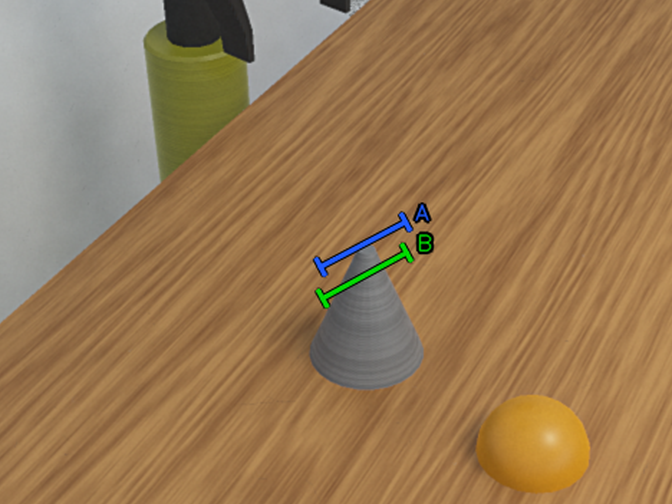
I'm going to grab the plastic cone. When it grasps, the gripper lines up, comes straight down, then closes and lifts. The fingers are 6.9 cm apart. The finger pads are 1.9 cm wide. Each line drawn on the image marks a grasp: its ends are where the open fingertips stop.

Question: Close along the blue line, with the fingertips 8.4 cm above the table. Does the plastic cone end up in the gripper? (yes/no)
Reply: no
